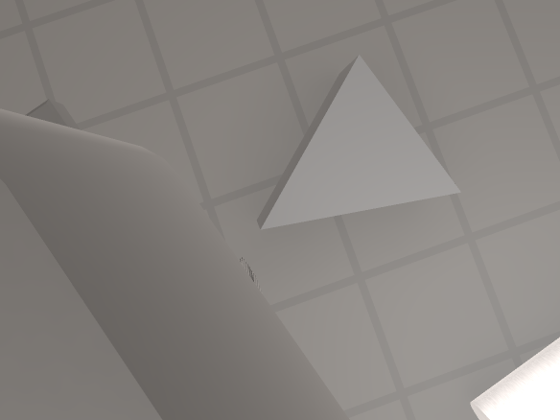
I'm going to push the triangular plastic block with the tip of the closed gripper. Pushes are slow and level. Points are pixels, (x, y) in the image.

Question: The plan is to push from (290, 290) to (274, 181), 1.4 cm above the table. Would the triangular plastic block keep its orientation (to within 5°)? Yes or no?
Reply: No
